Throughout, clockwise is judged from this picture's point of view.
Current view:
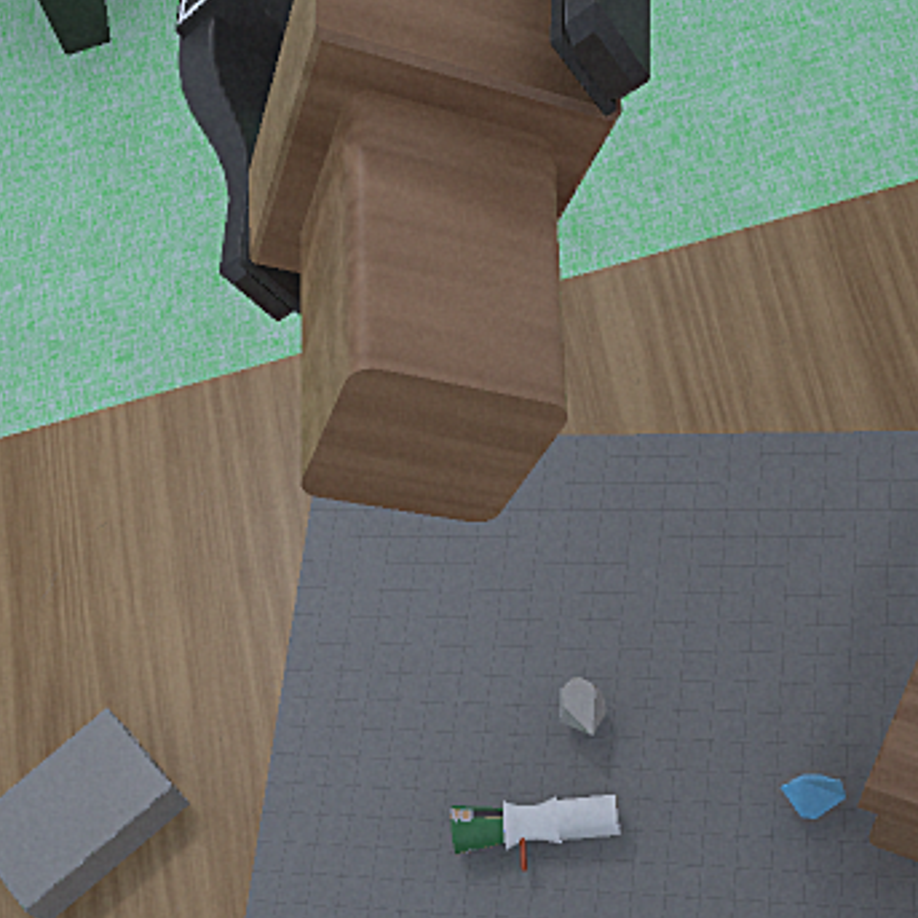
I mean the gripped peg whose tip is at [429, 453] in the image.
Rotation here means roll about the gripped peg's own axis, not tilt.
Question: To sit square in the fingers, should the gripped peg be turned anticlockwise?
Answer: No

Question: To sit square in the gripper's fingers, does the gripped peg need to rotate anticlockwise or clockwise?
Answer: Clockwise
